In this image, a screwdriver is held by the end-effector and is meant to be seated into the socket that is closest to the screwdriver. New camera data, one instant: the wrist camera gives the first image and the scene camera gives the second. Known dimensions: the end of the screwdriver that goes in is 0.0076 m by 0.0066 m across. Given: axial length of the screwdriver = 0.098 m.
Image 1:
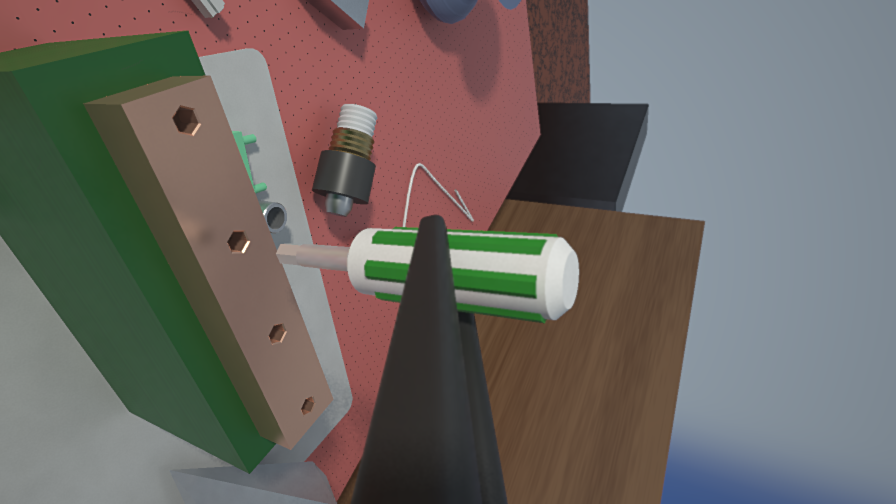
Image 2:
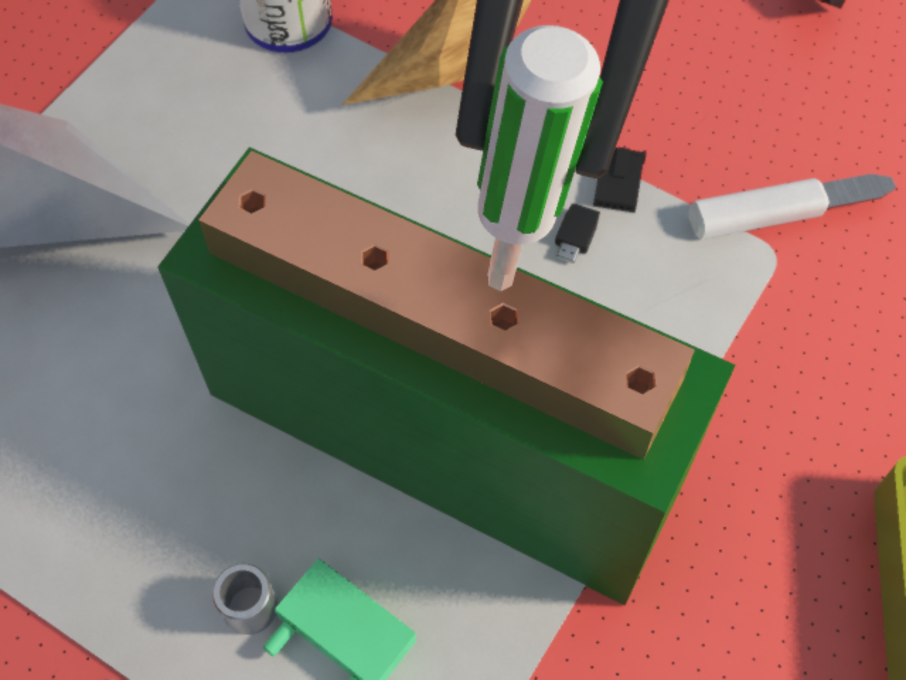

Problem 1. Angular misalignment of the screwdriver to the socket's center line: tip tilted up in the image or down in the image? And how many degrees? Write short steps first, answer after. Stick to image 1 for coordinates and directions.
Tip at (283, 253)
50 mm back along its center line: (404, 264)
If it were straight, that would be at (407, 279)
The difference has a component of 13.6 px up in the image
At about 3.45 px/mm, that's 13.6 / 3.45 = 3.9 mm
Its rear end leans asin(3.9 / 50) = 4° that way, so its tip points down in the image
=> 4° down
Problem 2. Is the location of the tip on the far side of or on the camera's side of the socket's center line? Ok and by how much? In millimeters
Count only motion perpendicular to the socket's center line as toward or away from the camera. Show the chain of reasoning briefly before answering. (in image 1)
Image 1: tip at (283, 253), socket at (238, 241)
Image 2: tip at (499, 280), socket at (503, 316)
Let g be the gap along the axis, d the offset away from image 1's camera, and s the offset downward in image 1
s ≈ 0.7 mm
In image 1 it looks 14.6 mm out along the axis: 0.64 g + 0.77 d = 14.6
In image 2 it looks 10.1 mm out along the axis: 0.49 g - 0.37 d + 0.79 s = 10.1
Solving: g = 20.8 mm, d = 1.7 mm
=> 1.7 mm to the far side
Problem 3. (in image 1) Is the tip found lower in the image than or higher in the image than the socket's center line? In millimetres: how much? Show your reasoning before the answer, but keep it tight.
Tip at (283, 253), socket at (238, 241)
Gap along the axis ≈ 20.6 mm
Pushed straight in, it lands at (242, 244)
Its miss has a component of 1.9 px down in the image
Scale that way ≈ 2.8 px/mm
Offset = 1.9 / 2.8 = 0.7 mm
=> 0.7 mm lower
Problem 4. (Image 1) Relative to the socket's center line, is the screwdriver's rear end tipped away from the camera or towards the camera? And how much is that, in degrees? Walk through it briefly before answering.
Tip at (283, 253)
50 mm back along its center line: (404, 264)
If it were straight, that would be at (407, 279)
The difference has a component of 5.5 px towards the camera
At about 1.79 px/mm, that's 5.5 / 1.79 = 3.1 mm
Its rear end leans asin(3.1 / 50) = 4° that way, so its tip points away from the camera
=> 4° towards
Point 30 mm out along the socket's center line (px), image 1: (301, 254)
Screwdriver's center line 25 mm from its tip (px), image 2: (510, 234)
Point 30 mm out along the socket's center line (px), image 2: (507, 262)
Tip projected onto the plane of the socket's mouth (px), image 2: (497, 316)
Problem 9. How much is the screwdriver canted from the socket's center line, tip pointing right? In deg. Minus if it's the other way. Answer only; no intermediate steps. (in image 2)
-5
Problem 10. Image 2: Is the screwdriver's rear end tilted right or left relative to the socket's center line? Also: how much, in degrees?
5° right
